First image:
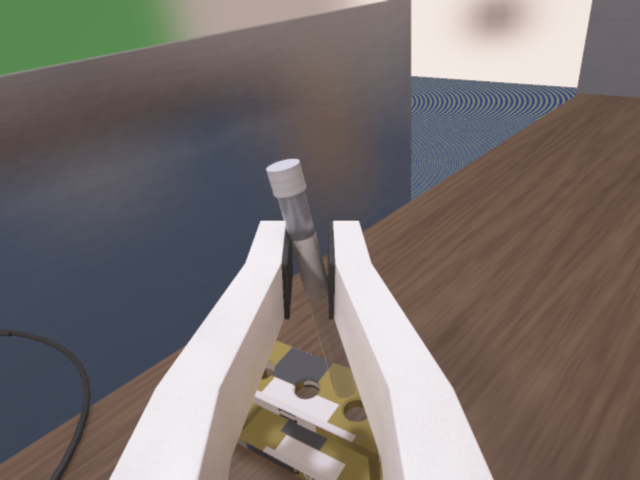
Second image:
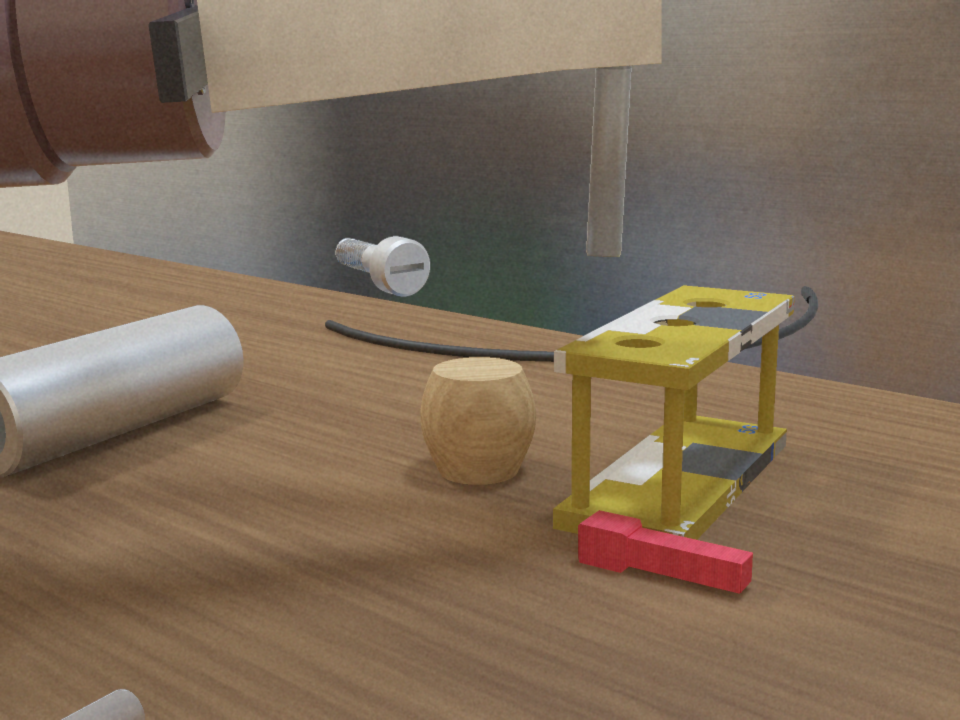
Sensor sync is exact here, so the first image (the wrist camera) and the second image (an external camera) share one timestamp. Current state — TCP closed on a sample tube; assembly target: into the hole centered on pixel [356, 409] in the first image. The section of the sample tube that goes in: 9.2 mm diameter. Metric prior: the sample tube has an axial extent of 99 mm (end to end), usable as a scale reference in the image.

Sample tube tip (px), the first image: [345, 390]
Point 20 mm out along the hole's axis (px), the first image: [354, 377]
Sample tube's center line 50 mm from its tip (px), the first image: [317, 290]
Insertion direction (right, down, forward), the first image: [0.10, 0.86, 0.50]
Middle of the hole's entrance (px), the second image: [638, 341]
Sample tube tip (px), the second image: [603, 256]
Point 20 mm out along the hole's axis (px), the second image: [640, 267]
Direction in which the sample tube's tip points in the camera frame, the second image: [-0.04, 0.99, 0.12]
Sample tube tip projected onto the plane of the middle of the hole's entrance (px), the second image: [602, 338]
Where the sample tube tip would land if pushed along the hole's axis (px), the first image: [349, 426]
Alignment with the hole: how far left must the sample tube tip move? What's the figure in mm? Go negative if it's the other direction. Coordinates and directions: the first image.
-4.0
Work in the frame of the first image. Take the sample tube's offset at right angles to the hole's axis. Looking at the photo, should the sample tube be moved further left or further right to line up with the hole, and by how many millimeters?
Further right, 4.0 mm
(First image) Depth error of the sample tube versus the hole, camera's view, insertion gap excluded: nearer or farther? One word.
nearer
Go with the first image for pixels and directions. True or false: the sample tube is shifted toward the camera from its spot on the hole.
True
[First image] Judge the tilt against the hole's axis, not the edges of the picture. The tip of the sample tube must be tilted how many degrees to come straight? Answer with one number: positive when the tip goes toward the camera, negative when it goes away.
-4°
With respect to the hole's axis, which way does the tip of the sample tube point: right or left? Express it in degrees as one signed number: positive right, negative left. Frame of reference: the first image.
8
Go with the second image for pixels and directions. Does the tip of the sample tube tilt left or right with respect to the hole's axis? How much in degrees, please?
Left, 2°
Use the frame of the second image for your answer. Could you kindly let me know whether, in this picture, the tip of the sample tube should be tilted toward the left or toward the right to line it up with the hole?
The tip should be tilted toward the right.
